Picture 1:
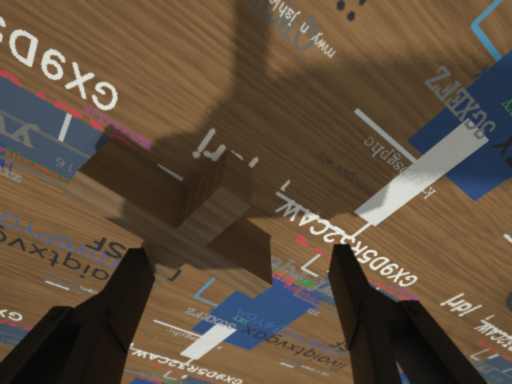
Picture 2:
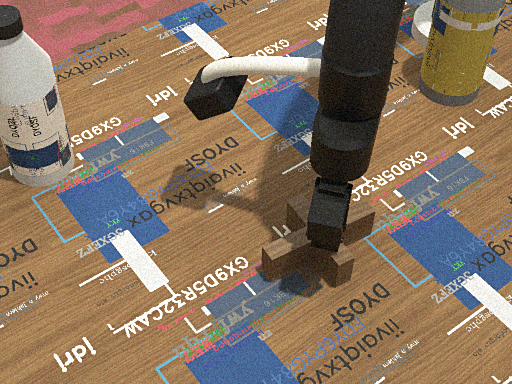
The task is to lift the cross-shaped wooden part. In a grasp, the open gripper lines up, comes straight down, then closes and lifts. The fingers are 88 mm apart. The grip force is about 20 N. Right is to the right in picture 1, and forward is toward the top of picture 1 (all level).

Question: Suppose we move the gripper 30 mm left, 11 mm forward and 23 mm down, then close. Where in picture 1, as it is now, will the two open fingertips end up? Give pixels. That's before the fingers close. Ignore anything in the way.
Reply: (103, 217) and (267, 213)

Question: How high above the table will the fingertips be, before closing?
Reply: 14 mm

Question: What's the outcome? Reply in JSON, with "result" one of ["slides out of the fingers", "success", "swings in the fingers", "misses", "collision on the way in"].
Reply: {"result": "success"}
